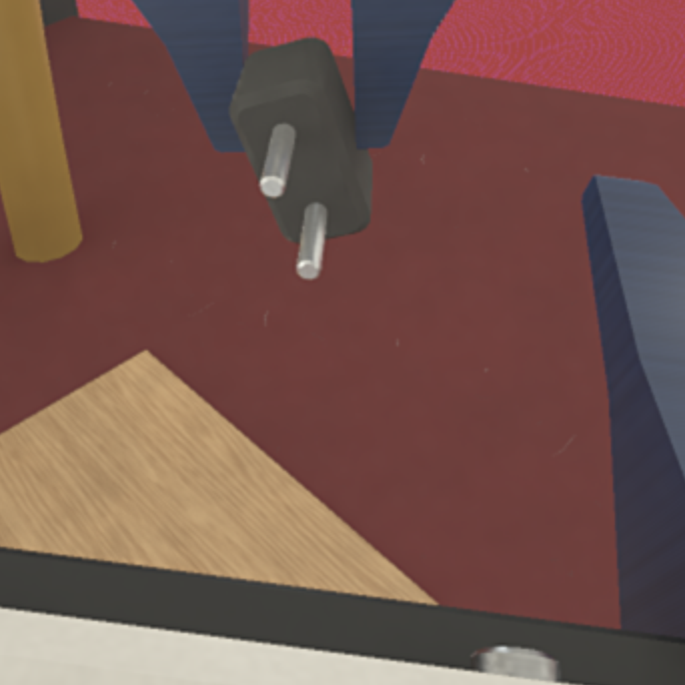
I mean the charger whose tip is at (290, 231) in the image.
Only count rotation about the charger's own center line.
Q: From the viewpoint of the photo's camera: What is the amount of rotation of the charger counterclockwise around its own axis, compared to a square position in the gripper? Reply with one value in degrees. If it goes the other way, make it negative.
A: 14.4
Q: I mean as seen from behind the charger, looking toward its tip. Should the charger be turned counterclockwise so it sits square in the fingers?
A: yes
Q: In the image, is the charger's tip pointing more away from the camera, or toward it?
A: toward
